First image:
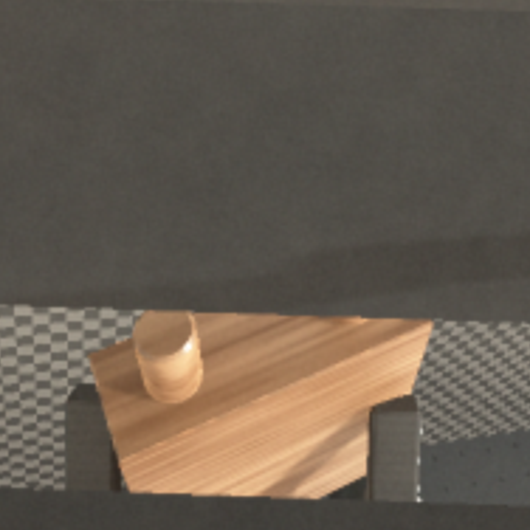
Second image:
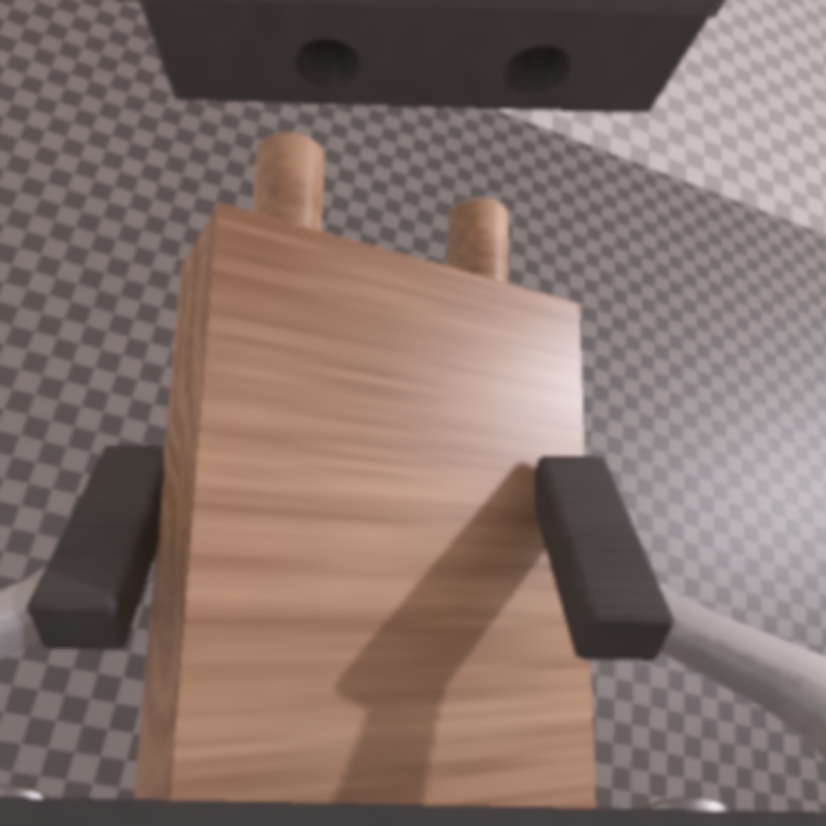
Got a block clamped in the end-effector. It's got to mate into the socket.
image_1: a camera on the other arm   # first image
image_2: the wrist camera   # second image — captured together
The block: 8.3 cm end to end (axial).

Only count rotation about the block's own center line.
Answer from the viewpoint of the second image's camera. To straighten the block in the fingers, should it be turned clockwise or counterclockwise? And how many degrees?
Counterclockwise, 26°
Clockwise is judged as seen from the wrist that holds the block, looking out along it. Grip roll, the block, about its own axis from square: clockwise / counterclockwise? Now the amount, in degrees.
Clockwise, 26°
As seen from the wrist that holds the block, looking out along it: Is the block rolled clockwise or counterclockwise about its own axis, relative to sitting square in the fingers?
Clockwise
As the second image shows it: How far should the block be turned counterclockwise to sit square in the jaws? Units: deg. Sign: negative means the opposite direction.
26
